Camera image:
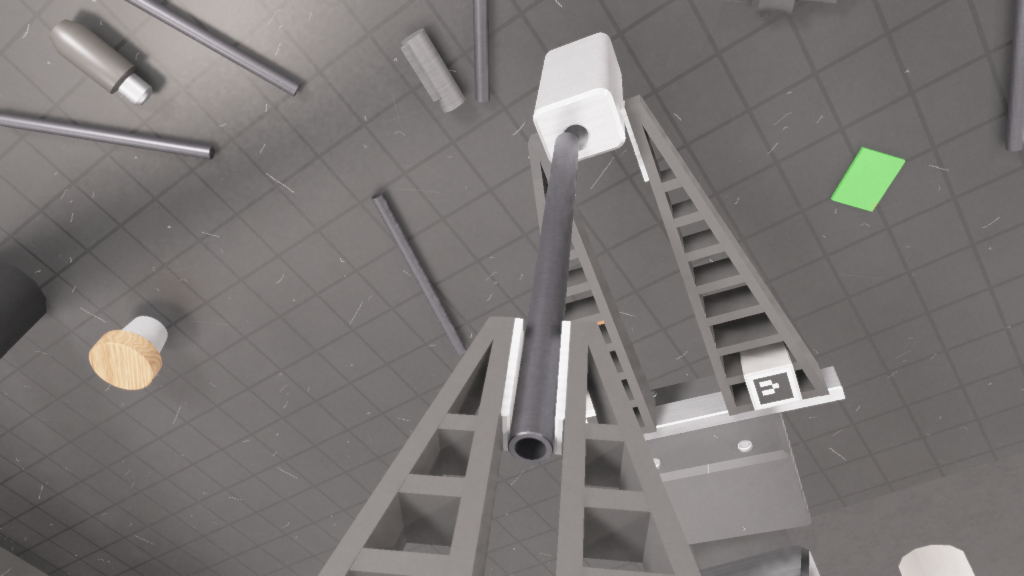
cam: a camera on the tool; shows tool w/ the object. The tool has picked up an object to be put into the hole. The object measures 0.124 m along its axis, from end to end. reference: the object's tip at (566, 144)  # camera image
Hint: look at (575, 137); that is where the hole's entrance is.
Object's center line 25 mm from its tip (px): (562, 180)
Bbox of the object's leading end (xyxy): [554, 132, 579, 155]
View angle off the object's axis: 24°
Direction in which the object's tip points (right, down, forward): [0.11, -0.58, 0.81]
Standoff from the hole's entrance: 1.4 mm
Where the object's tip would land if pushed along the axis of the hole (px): (567, 142)

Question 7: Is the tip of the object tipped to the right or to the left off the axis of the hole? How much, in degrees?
1° right

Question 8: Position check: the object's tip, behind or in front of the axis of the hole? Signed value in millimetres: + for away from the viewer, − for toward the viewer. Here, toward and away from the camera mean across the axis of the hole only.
1.7

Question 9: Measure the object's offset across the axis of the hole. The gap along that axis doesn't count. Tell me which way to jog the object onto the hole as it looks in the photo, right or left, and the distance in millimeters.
Right, 2.6 millimeters

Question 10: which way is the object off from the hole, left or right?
left

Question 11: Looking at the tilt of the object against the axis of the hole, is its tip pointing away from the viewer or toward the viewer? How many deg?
1° away
